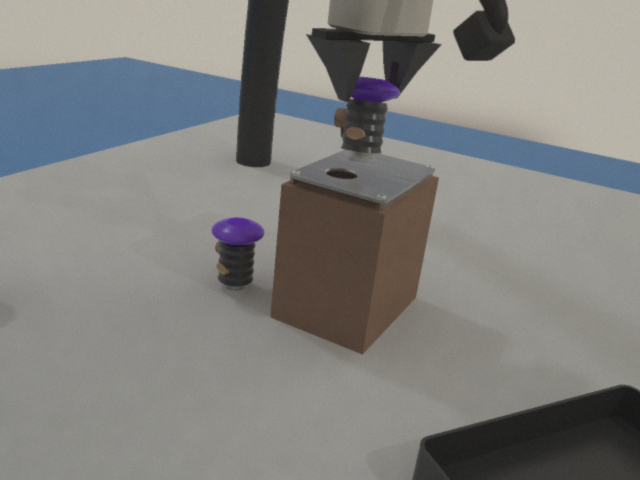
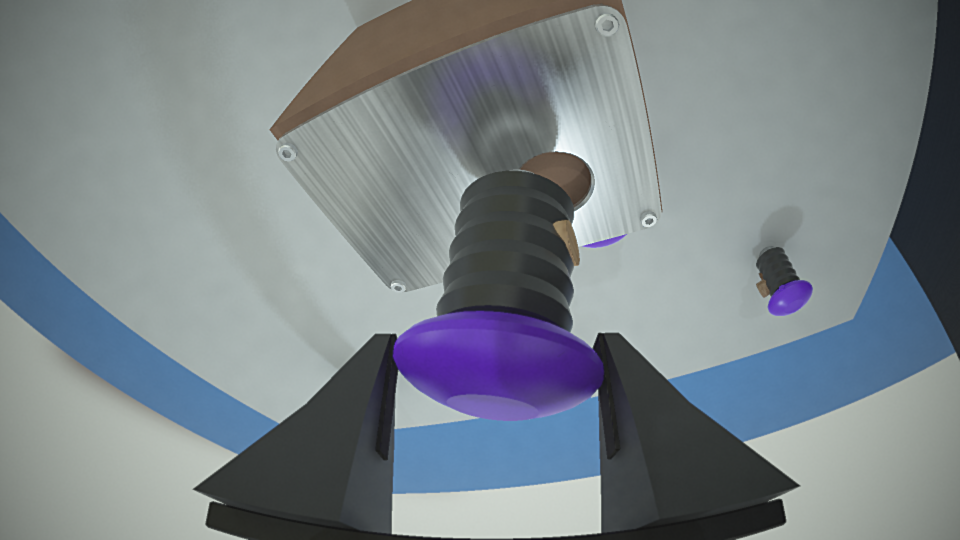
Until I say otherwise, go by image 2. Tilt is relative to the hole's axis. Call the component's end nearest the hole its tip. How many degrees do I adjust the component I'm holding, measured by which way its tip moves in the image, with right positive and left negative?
-9°
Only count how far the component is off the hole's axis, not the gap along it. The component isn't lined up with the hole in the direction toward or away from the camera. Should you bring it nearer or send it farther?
Farther
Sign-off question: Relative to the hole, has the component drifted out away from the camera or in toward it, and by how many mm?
In toward the camera, 8 mm
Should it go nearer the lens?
No
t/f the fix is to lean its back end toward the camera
true
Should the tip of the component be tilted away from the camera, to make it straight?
Yes
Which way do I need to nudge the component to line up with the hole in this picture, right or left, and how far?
Right, 11 mm
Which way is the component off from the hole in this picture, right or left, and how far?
Left, 11 mm
